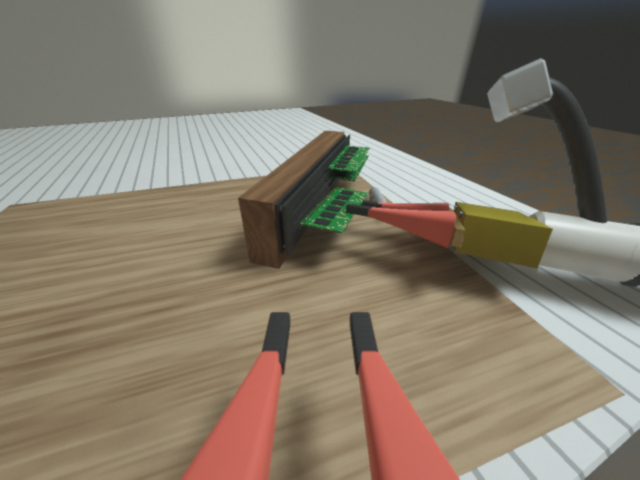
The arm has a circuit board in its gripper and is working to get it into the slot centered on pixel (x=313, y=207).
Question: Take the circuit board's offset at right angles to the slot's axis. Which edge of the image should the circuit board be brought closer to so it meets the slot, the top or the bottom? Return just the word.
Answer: bottom
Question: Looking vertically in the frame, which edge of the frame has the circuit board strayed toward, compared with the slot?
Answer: The top edge
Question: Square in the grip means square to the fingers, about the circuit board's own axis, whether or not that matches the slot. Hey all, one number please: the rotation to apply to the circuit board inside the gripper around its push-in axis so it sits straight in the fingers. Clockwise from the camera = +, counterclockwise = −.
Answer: 14°
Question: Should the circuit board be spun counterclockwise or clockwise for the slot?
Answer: Counterclockwise
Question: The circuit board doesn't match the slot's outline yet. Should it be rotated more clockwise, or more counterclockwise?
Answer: It should be rotated more counterclockwise.
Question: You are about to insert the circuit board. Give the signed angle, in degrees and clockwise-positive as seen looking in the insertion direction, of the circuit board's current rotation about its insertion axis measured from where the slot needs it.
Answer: +4°
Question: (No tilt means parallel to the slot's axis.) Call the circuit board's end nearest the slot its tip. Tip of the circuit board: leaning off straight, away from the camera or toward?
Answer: Away
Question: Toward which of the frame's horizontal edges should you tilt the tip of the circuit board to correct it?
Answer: Toward the bottom edge
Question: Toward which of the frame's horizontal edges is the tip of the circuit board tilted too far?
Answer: Toward the top edge
